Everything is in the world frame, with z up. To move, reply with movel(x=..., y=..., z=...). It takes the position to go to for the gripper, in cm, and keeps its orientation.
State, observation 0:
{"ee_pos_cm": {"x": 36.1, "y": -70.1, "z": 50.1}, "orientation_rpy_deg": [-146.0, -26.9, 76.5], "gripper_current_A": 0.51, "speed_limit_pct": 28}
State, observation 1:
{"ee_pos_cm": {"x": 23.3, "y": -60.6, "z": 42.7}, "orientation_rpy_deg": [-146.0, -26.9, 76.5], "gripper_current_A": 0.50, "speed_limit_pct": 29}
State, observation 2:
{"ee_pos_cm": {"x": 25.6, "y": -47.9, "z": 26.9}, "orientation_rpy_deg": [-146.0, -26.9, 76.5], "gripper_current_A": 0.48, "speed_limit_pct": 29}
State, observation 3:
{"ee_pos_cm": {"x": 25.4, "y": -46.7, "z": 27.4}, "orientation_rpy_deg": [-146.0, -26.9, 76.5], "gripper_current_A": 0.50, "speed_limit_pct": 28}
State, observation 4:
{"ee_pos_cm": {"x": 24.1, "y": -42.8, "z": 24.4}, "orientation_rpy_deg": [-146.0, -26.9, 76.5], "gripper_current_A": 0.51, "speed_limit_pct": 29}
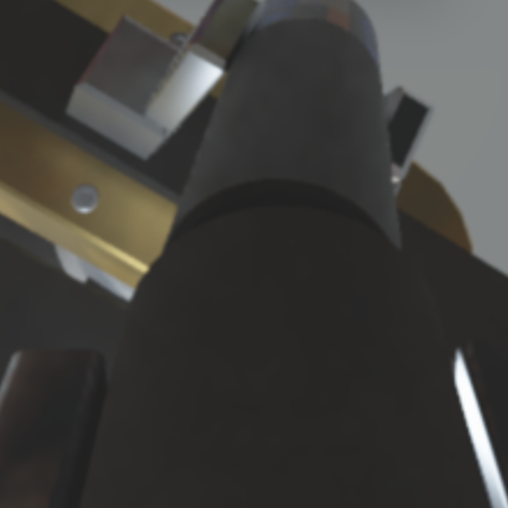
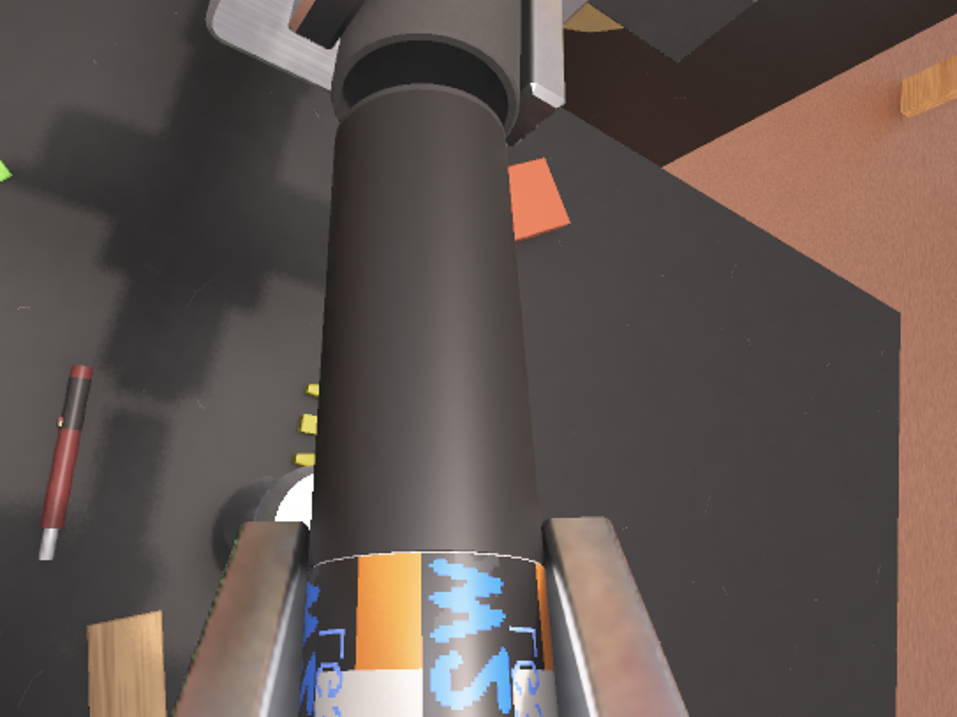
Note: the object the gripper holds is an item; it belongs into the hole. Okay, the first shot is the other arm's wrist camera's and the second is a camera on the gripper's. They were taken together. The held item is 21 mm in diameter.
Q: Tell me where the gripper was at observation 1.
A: {"x": 23.3, "y": -60.6, "z": 42.7}

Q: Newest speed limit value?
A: 29%

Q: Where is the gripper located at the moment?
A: {"x": 24.1, "y": -42.8, "z": 24.4}
